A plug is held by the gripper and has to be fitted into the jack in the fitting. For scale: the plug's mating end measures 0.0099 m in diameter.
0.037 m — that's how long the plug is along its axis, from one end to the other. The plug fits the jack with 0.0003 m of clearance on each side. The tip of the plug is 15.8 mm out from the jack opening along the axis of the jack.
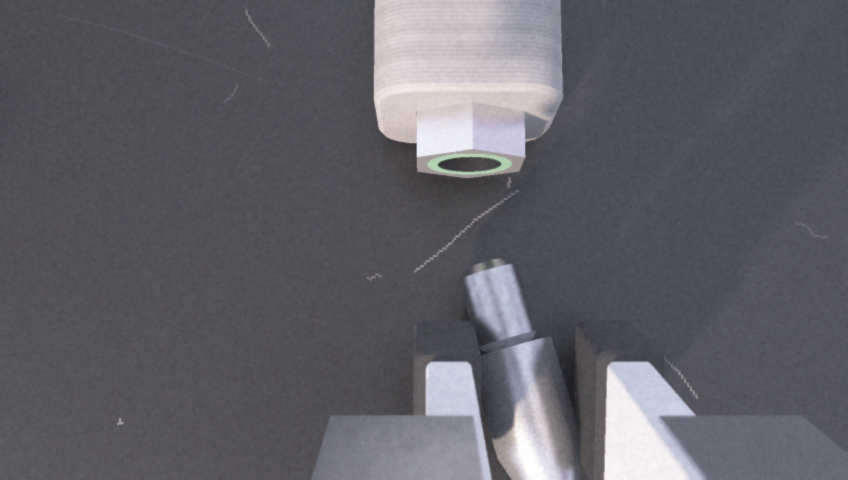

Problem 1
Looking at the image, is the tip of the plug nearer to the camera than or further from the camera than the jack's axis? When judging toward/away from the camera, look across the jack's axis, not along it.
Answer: further

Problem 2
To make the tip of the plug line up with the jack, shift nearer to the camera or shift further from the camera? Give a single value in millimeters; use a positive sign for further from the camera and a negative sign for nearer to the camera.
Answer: -3

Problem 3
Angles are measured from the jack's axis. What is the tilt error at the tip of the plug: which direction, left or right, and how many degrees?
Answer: Left, 16°

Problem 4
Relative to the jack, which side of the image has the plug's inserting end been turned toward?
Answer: Left

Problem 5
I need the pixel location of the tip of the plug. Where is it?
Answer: (485, 264)

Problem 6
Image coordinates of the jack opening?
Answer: (469, 164)

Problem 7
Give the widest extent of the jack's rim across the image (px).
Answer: 64

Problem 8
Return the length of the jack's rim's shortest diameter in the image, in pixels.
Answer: 15

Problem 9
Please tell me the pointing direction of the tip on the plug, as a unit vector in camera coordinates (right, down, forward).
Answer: [-0.27, -0.95, 0.15]

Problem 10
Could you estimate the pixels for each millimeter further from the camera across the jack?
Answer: 1.5

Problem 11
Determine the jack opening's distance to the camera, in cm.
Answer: 15.6 cm

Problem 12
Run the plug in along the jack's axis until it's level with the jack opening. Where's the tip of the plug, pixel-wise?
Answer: (484, 169)
